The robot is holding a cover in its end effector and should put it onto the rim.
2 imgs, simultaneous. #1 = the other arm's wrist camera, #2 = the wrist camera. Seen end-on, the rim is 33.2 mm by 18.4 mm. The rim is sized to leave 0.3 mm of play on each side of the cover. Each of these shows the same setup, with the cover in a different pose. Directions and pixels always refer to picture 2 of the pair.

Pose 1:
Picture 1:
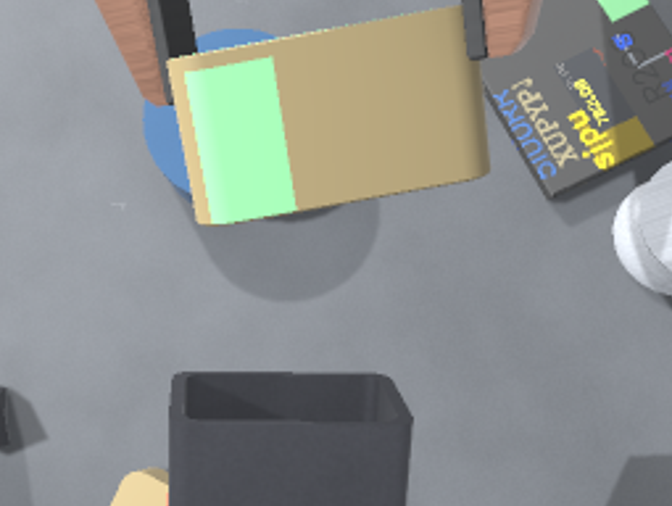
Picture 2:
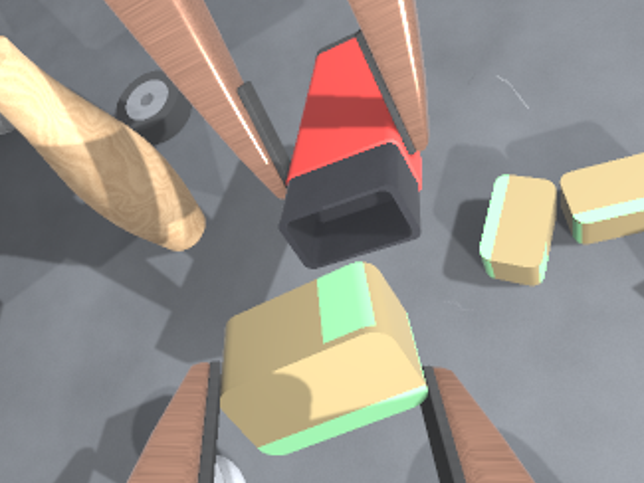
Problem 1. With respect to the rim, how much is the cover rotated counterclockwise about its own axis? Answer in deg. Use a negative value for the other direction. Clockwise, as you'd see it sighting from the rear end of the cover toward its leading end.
1
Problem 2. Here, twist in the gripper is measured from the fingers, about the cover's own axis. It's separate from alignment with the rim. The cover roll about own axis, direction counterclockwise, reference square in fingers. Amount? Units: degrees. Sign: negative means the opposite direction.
32
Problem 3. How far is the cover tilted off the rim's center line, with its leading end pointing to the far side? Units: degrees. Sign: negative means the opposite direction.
6
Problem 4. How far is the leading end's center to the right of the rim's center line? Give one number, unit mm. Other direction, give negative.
-4.9
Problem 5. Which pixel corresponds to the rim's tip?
x=348, y=229

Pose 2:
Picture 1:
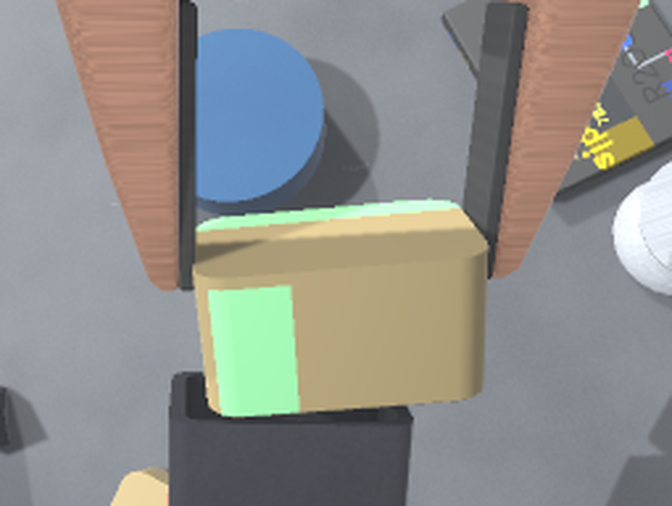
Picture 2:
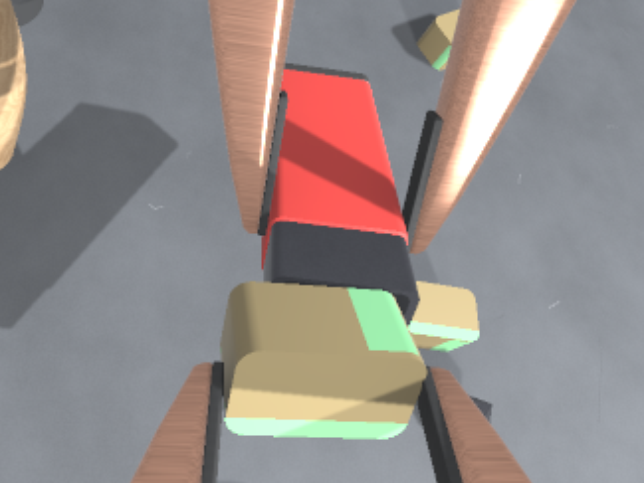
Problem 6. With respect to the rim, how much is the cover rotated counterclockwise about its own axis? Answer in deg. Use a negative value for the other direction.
-2
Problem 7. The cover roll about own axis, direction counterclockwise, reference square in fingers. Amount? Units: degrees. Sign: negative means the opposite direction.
-9
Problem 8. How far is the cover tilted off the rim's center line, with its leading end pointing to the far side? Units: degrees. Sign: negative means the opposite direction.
6
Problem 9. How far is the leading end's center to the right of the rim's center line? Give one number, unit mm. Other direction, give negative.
-7.2
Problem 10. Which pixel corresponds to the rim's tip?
x=339, y=312
